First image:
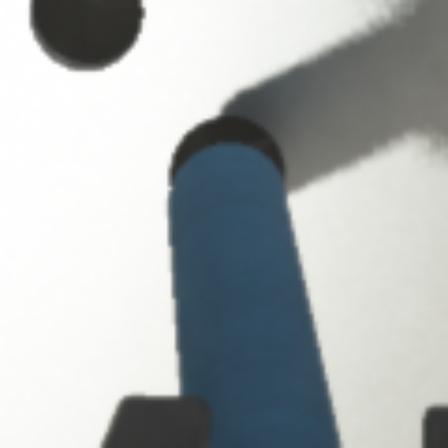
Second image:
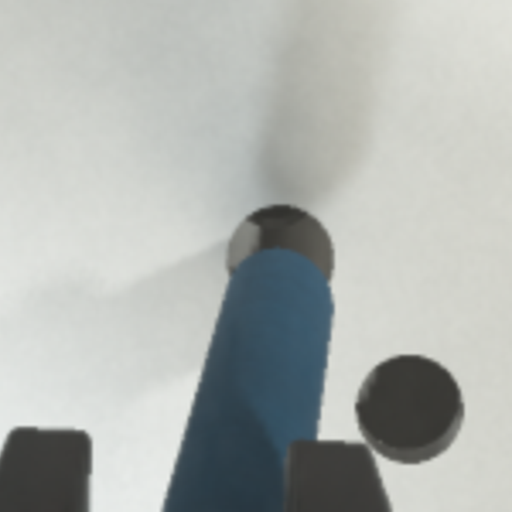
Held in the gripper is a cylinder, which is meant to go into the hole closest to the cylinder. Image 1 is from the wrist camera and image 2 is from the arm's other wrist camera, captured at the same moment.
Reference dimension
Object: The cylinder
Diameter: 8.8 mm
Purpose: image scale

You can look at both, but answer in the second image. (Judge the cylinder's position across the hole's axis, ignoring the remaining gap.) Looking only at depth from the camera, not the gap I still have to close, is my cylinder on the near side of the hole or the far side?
It's on the far side.
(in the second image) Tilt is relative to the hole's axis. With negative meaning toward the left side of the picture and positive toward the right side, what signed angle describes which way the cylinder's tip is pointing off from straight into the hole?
+7°
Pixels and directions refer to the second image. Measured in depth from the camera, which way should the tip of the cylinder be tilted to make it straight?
Toward the camera
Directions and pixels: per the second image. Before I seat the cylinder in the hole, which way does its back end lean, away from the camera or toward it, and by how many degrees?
Toward the camera, by 3 degrees.
